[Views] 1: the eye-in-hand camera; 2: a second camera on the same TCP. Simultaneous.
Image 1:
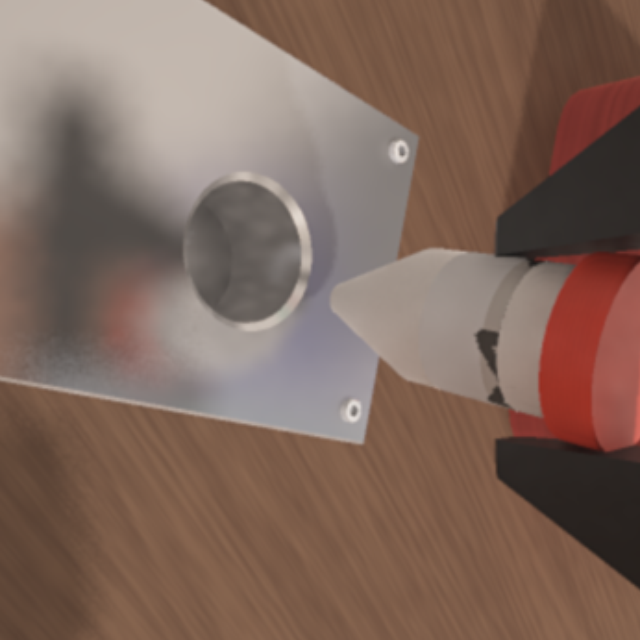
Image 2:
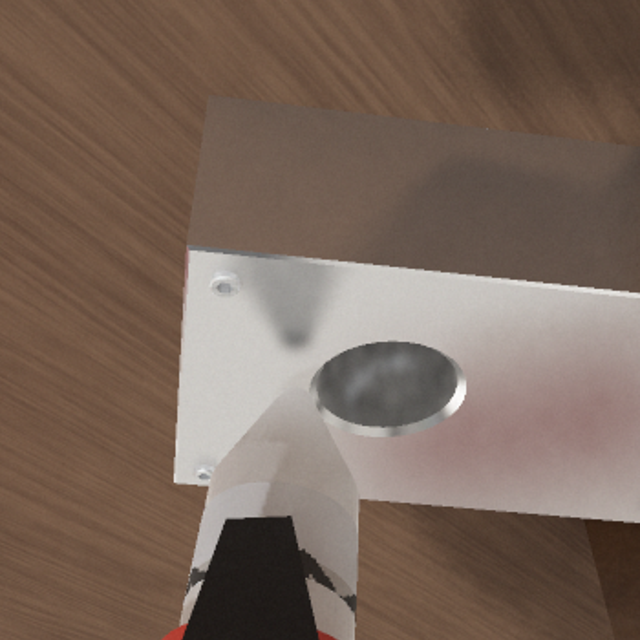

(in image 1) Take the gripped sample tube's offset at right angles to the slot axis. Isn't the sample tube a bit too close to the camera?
No
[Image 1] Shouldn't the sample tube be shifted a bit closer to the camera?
Yes
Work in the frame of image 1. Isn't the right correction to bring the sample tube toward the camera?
Yes
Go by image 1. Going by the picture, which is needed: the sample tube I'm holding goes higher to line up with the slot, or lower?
higher
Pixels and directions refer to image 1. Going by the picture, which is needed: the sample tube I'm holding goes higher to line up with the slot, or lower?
higher
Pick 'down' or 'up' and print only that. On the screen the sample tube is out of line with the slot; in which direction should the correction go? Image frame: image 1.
up
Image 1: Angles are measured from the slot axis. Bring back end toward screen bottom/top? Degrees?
Toward screen top, 9°
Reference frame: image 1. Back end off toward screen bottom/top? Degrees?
Toward screen bottom, 9°
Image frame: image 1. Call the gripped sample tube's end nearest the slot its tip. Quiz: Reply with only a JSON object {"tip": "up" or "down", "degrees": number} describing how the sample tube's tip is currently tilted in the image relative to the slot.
{"tip": "up", "degrees": 9}
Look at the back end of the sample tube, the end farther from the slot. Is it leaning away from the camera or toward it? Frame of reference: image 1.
Away
